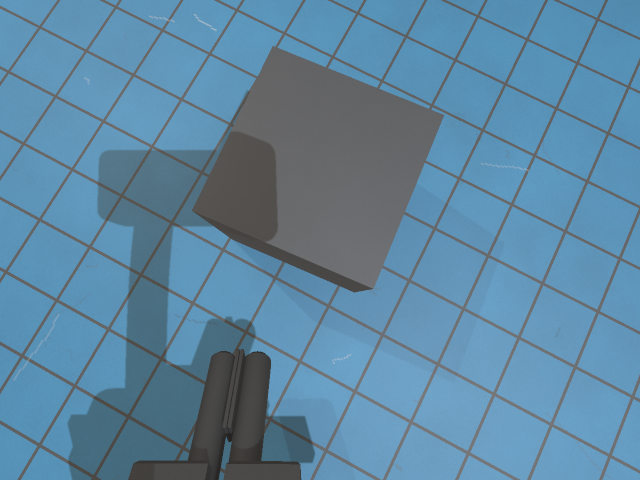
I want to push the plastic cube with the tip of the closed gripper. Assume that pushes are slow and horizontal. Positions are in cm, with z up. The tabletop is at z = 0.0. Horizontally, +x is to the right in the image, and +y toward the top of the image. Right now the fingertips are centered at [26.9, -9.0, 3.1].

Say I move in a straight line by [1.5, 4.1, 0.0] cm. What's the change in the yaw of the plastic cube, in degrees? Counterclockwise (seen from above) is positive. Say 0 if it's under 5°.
0
